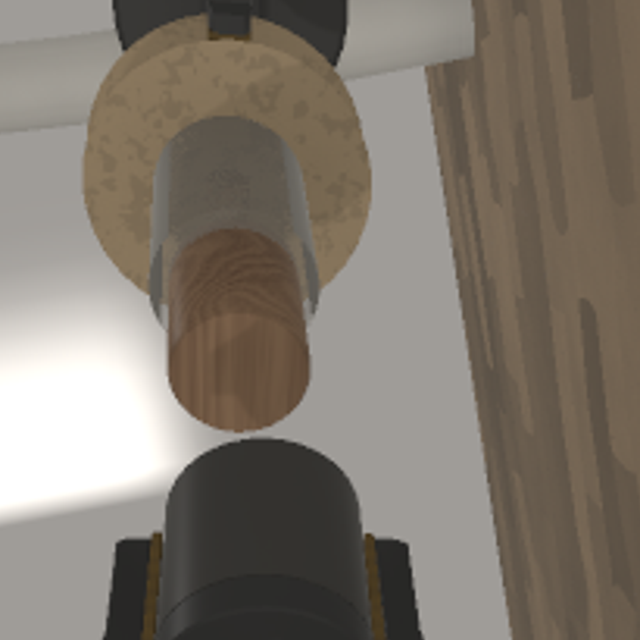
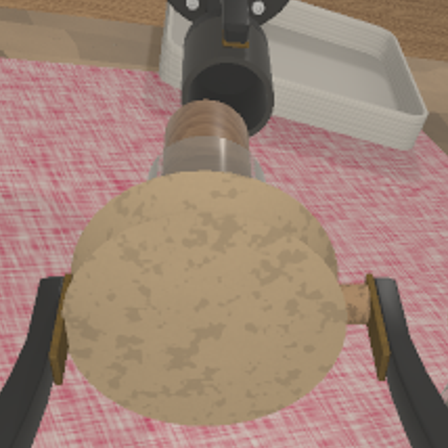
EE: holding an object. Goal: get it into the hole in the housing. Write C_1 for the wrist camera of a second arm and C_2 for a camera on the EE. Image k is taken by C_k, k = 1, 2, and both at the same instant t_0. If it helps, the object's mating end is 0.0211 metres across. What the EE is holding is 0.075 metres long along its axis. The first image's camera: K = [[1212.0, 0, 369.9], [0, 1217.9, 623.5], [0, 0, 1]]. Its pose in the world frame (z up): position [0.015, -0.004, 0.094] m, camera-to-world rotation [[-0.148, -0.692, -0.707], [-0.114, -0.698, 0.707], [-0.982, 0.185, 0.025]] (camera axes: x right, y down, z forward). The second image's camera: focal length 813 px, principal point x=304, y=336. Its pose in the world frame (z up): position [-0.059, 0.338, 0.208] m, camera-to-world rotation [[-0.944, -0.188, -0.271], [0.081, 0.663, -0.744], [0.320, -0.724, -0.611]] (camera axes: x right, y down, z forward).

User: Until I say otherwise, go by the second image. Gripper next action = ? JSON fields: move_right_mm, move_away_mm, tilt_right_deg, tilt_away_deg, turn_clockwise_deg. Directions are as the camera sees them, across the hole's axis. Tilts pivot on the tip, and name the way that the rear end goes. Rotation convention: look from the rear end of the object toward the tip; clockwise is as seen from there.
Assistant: {"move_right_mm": 5.7, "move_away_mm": 3.7, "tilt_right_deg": 0, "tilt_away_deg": 2, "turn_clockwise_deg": 0}
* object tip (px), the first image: x=239, y=375
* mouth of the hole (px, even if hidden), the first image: x=263, y=518
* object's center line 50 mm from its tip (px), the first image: x=230, y=219
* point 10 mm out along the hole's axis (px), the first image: x=263, y=473
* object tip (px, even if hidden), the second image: x=206, y=136
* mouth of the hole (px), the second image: x=227, y=100
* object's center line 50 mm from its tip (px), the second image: x=207, y=253
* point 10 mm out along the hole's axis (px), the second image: x=228, y=118
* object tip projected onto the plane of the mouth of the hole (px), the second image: x=207, y=88
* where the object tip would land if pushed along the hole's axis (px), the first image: x=238, y=482
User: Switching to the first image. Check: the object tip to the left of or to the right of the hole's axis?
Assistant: left
